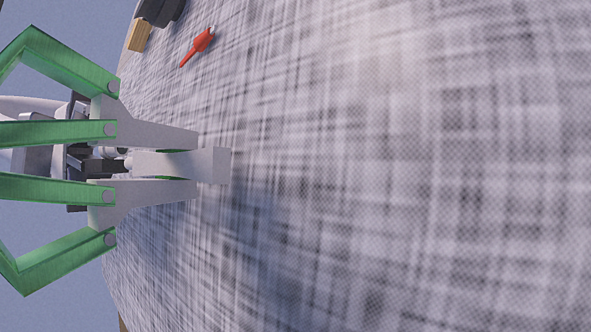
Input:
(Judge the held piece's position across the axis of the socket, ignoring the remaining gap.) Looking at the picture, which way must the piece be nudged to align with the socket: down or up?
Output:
Up
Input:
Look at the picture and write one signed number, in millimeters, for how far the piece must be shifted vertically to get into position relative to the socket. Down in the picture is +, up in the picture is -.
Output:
-8.8 mm
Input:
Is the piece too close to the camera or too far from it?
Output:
Too far
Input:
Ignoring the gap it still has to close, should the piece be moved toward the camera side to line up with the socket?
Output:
Yes
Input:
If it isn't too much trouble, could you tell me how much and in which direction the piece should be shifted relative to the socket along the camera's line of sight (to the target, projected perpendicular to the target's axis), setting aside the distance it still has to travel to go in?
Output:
1.5 mm toward the camera
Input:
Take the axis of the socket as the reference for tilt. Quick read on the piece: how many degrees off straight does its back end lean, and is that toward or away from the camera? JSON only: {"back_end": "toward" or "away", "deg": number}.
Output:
{"back_end": "toward", "deg": 2}
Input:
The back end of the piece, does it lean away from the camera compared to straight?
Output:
No
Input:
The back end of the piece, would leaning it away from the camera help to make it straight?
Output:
Yes
